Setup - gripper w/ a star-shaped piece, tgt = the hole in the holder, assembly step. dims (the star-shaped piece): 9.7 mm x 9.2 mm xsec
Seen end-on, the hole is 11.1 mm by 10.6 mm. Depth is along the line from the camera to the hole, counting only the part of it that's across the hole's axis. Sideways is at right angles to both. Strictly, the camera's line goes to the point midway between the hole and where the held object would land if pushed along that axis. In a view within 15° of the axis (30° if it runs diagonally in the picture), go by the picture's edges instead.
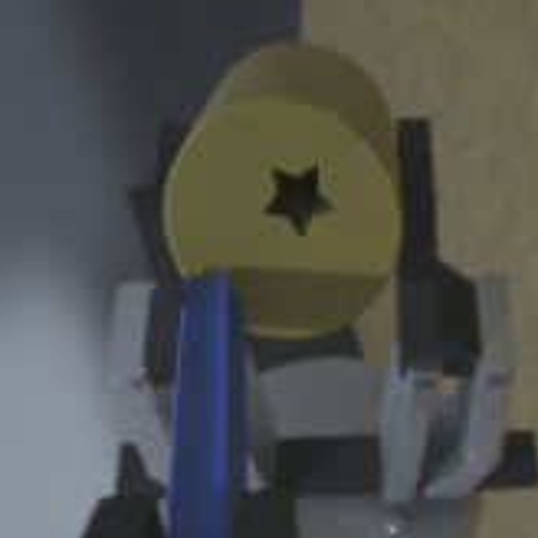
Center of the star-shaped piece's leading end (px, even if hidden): (211, 294)
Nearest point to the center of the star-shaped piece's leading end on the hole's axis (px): (298, 200)
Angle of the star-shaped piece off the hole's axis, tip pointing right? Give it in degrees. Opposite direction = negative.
-8
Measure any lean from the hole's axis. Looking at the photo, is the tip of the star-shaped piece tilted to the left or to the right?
To the left.
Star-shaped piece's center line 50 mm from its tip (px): (204, 501)
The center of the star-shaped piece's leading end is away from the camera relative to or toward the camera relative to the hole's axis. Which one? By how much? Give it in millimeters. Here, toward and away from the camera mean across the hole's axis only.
Away, 18.1 mm
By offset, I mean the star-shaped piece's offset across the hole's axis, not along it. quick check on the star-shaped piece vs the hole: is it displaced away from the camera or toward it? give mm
away from the camera, 18.1 mm
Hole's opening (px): (298, 199)
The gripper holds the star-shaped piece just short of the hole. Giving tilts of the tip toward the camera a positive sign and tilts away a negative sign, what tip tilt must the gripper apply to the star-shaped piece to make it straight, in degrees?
-4°
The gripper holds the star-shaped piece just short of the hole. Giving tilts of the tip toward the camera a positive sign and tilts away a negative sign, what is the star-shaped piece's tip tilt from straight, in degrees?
+4°
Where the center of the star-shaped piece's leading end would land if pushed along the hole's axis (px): (211, 292)
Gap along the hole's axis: 0.7 mm
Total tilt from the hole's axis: 8 degrees
